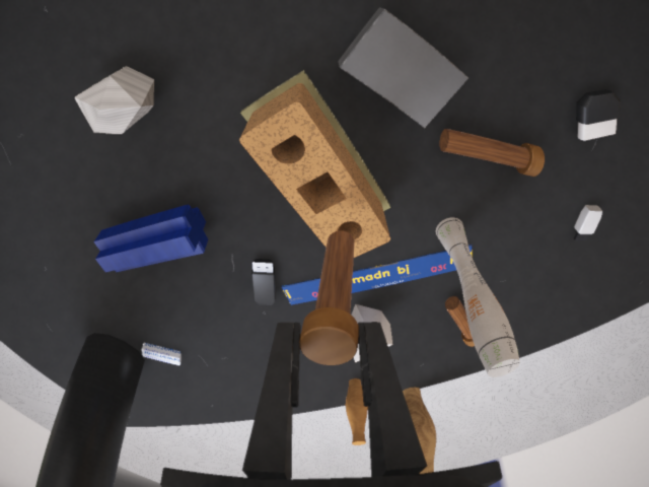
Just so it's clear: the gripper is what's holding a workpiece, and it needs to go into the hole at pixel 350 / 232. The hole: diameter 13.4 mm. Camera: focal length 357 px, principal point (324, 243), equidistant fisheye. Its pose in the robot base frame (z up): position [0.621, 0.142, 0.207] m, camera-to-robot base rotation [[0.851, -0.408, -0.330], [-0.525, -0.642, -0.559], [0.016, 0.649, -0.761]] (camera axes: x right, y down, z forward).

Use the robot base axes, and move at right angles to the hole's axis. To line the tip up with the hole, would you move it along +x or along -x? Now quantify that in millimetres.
+x, 0.1 mm

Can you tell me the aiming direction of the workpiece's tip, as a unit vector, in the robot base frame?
[0.02, -0.18, -0.98]

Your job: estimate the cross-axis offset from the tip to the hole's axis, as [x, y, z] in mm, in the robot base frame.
[0.1, -12.0, 0.0]

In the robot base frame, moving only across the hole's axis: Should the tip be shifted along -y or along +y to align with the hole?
-y

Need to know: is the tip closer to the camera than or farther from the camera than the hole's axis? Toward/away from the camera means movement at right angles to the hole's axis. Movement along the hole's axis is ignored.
closer

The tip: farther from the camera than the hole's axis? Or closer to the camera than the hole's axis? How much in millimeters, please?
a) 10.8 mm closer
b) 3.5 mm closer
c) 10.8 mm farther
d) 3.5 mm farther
a

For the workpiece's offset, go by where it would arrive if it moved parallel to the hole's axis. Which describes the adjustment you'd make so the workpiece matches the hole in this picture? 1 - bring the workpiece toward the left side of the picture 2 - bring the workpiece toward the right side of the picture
2

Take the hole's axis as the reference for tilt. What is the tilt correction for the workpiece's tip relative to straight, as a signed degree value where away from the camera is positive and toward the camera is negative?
-9°

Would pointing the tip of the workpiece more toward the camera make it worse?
No

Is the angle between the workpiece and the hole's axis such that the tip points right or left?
right

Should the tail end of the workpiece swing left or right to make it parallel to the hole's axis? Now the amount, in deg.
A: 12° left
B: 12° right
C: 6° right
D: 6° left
C
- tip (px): (340, 242)
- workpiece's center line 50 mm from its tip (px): (332, 315)
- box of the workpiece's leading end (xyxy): [327, 230, 354, 253]
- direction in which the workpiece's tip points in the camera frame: [0.10, -0.53, 0.84]
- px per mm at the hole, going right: 1.9
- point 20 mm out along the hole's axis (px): (353, 257)
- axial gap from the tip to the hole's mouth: 20.1 mm
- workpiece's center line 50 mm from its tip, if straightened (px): (347, 328)
